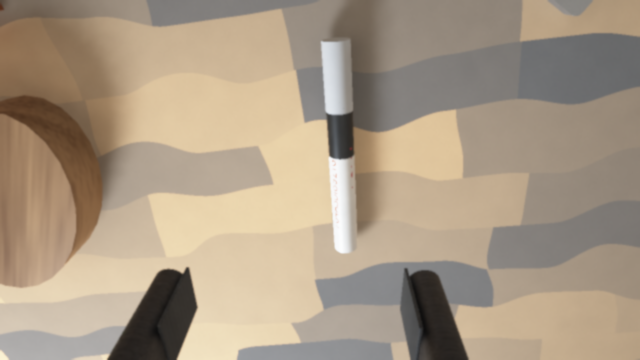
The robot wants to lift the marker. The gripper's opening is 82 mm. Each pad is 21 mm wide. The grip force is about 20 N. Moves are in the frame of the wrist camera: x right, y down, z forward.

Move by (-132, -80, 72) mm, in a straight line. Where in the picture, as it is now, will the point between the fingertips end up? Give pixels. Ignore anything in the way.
(76, 115)

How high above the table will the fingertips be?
20 mm

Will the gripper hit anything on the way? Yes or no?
Yes

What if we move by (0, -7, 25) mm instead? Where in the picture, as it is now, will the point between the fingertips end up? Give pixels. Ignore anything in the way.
(300, 257)

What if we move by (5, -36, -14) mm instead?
(308, 198)

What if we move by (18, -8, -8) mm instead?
(343, 271)
